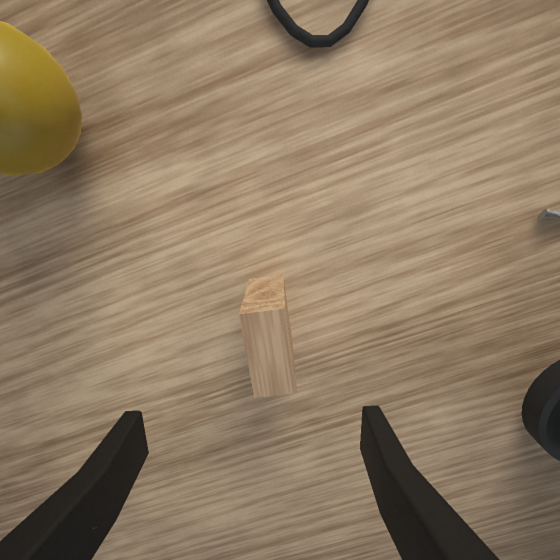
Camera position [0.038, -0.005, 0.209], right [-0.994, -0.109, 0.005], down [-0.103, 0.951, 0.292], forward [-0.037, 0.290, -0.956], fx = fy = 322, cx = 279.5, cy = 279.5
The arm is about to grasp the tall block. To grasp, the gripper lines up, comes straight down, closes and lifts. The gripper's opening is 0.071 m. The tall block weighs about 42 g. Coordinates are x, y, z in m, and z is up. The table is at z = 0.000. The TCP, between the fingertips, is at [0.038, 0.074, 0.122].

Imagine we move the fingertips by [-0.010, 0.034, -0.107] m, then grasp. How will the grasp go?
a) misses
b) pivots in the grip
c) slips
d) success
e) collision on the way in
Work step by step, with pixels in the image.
Open fingertips: [223, 357] and [328, 355]
Their height above the table: 0.015 m
Way in: clear.
The fingers overlap it by 0.045 m from their tips.
Width at the pads: 0.023 m
Once gripped, the pads press on it head-on.
Weight: about 42 g
Center of mass: [270, 329], 0.023 m horizontally from the middle of where it's gripped
The pads can hold that.
Answer: d

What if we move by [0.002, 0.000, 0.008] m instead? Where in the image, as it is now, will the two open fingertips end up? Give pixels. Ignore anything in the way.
[127, 452] and [359, 447]

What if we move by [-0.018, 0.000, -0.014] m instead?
[209, 409] and [400, 405]

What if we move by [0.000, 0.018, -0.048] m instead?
[184, 391] and [330, 388]

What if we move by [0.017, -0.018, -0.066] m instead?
[162, 305] and [302, 302]

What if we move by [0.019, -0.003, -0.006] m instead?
[95, 406] and [302, 402]

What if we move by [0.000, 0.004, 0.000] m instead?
[145, 443] and [358, 439]
